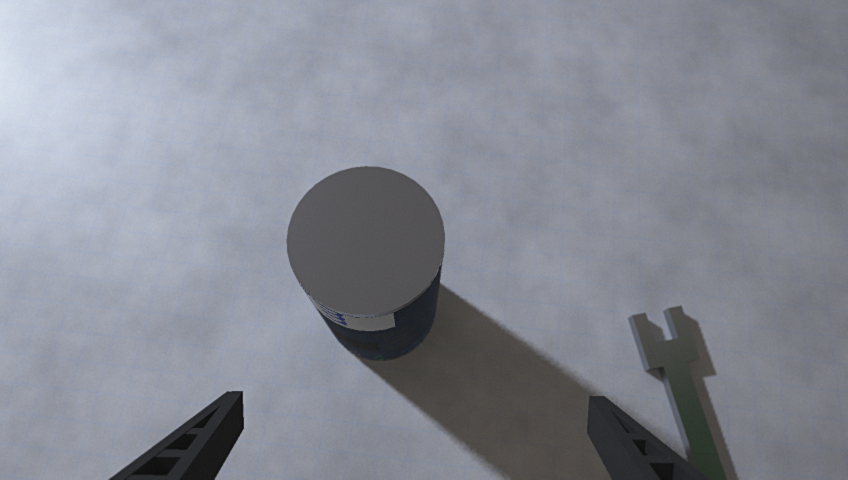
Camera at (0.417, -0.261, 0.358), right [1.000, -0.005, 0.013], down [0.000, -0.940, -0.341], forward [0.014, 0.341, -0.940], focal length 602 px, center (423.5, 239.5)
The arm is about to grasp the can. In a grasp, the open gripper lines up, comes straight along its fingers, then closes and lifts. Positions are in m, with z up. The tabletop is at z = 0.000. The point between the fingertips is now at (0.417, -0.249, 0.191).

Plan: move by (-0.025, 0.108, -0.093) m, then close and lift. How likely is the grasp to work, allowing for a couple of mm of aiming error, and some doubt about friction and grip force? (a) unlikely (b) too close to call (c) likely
b

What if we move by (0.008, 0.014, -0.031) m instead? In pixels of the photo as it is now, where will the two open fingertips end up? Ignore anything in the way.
(298, 373) and (583, 377)

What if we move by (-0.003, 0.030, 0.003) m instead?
(241, 298) and (570, 303)
